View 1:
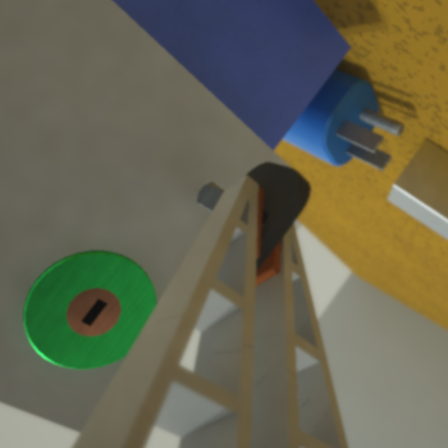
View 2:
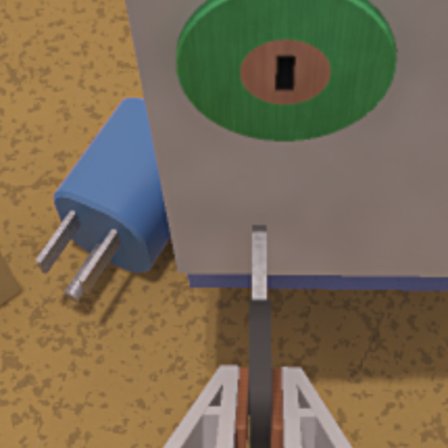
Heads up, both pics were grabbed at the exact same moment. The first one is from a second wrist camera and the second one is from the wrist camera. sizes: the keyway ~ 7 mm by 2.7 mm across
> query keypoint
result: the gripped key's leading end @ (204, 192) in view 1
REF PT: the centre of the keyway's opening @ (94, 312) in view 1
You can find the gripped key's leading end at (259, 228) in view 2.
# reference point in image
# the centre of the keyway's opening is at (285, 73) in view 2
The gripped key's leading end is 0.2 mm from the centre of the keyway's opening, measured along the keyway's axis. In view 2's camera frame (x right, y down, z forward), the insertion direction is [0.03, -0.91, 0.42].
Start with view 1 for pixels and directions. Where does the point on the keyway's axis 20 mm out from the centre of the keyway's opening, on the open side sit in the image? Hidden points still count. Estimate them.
(108, 347)
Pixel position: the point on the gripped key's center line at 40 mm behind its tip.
(270, 226)
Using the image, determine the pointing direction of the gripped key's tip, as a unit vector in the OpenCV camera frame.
[-0.47, -0.23, 0.85]
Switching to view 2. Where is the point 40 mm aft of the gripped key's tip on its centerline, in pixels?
(259, 432)
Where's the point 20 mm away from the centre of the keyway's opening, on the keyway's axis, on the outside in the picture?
(284, 190)
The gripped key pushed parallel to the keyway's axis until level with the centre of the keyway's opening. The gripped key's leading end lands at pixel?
(259, 227)
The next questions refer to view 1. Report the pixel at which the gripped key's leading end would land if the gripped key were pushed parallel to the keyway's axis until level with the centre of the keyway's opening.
(204, 191)
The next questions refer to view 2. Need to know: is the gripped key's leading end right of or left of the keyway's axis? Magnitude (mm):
Left, 3.8 mm
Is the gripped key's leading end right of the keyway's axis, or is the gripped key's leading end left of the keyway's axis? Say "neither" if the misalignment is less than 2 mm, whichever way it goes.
Left
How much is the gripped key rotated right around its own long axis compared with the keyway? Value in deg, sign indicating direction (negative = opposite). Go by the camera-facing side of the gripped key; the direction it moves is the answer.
1
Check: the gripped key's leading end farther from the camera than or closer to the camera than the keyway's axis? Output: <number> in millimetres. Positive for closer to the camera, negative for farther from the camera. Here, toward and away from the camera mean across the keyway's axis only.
-40.5
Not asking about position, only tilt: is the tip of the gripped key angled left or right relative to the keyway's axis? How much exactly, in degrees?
Left, 1°
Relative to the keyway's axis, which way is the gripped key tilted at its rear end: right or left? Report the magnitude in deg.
Right, 1°
